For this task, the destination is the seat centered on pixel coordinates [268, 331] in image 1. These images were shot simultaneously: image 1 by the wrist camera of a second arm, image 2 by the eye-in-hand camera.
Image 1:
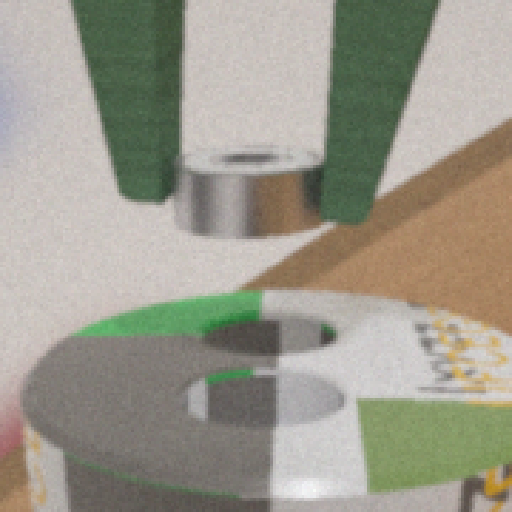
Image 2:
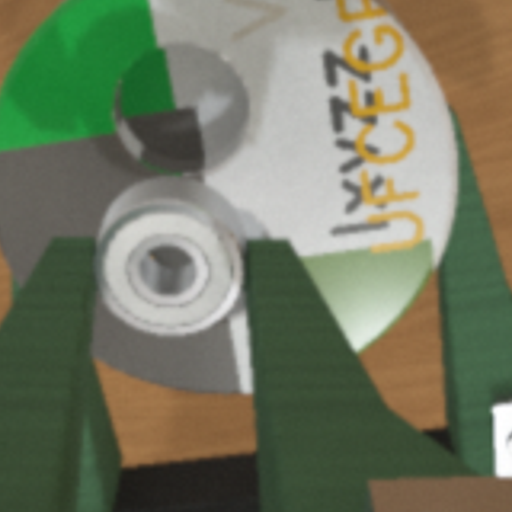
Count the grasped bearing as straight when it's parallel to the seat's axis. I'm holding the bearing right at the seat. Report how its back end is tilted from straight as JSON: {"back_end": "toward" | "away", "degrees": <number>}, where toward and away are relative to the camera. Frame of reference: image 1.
{"back_end": "toward", "degrees": 3}

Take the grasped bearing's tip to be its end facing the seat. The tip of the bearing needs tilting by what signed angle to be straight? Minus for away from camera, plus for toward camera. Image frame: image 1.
+3°

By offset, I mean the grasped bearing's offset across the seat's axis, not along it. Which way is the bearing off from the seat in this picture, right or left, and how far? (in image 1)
Left, 2.4 mm

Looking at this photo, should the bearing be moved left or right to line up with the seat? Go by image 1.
It should be moved right.

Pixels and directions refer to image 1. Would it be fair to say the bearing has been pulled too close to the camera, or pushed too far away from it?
pulled

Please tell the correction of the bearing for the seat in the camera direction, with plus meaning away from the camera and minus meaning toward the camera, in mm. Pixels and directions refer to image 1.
+12.0 mm

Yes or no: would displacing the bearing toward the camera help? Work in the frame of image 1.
No
